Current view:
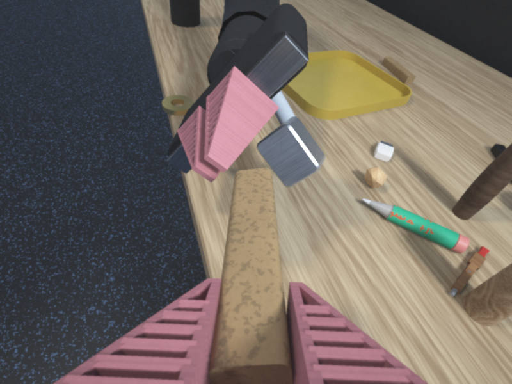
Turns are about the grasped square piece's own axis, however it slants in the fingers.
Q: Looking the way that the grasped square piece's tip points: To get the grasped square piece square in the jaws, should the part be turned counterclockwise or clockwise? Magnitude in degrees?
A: Clockwise, 8 deg
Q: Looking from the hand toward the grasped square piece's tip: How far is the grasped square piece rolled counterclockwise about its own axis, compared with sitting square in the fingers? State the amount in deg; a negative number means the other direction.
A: 8
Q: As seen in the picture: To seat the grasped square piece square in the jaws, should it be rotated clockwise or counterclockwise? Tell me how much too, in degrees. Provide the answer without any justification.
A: Clockwise, 8 deg
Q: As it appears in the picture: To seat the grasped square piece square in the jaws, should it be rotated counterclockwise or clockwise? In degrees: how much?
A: Clockwise, 8 deg
